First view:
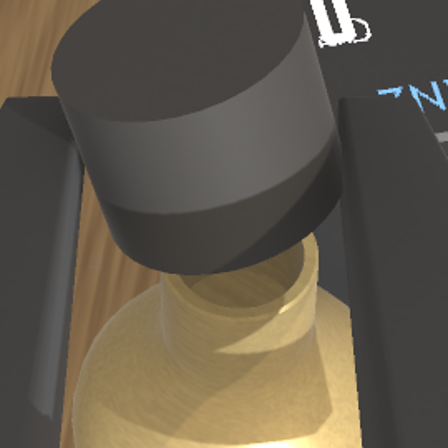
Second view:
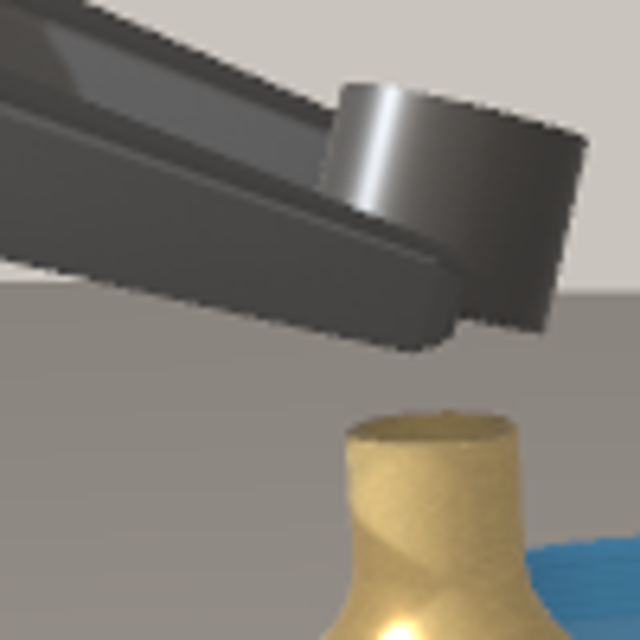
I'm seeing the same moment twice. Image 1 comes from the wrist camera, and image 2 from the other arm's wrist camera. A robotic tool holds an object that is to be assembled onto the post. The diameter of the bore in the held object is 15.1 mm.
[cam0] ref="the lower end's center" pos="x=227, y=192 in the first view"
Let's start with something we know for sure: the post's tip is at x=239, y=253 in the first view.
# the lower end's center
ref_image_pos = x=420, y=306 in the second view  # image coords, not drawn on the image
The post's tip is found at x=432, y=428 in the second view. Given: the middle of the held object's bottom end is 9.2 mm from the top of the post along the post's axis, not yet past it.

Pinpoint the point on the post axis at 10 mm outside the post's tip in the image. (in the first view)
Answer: x=240, y=179

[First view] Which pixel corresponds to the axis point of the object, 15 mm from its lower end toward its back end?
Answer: x=177, y=40

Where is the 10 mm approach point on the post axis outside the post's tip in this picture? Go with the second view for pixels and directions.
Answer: x=425, y=298

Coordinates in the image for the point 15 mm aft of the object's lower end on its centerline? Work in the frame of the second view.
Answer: x=464, y=114

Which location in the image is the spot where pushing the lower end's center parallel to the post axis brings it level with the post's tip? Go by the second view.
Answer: x=426, y=425

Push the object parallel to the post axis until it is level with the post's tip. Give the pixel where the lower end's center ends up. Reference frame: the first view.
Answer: x=226, y=259

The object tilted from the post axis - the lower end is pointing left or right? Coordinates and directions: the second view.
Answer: Left

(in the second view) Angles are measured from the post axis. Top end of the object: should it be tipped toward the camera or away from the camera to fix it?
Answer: toward

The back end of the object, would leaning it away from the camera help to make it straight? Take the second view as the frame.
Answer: No

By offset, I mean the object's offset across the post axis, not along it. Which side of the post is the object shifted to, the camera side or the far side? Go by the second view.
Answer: The far side, 1.2 mm.

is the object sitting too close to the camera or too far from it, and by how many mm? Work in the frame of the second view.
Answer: too far from the camera, 1.2 mm

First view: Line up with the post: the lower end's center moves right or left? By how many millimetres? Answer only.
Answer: Right, 1.1 mm
